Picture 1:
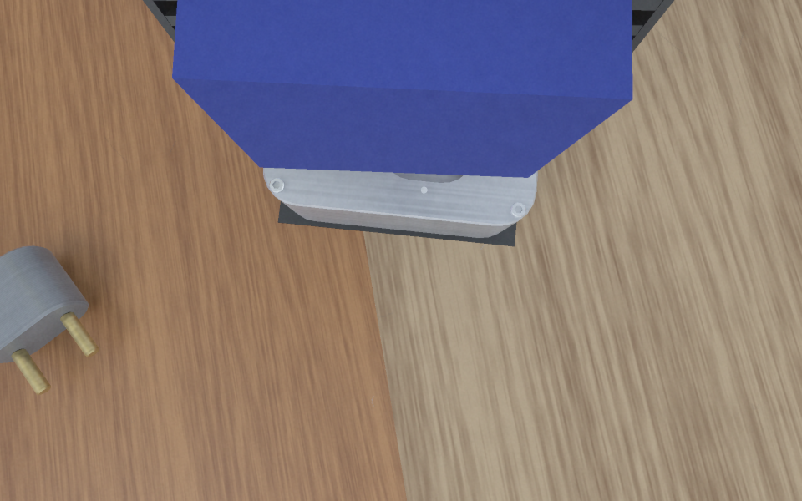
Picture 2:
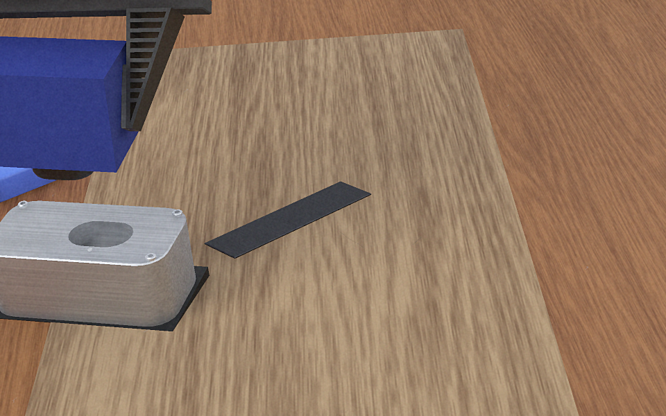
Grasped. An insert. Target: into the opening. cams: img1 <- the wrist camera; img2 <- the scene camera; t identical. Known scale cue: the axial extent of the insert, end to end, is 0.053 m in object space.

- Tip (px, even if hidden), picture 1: (396, 113)
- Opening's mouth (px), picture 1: (428, 149)
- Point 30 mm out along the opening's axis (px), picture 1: (434, 113)
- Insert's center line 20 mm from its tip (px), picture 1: (399, 76)
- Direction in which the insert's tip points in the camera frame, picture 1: [-0.05, 0.08, 1.00]
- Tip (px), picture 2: (64, 169)
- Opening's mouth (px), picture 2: (100, 233)
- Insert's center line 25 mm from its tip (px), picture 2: (56, 117)
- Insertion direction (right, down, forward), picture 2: [0.09, 0.85, 0.52]
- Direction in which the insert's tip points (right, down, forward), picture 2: [0.04, 0.84, 0.54]
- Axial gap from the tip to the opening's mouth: 3.39 cm
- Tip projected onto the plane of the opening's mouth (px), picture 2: (78, 235)
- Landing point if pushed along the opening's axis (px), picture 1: (397, 154)
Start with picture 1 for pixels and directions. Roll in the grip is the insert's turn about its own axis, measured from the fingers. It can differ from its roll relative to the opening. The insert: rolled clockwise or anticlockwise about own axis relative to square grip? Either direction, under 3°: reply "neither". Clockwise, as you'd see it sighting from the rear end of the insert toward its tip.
neither
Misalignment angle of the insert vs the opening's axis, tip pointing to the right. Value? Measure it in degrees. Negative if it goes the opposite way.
-2.6
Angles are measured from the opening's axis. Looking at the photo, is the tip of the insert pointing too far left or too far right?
It's pointing too far left.
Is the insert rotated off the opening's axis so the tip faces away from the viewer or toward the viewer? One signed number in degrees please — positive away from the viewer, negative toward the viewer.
0.3
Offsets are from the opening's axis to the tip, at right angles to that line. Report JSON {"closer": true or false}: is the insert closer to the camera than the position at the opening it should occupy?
{"closer": true}
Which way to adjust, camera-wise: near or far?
Far.
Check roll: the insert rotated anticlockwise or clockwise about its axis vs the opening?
Anticlockwise
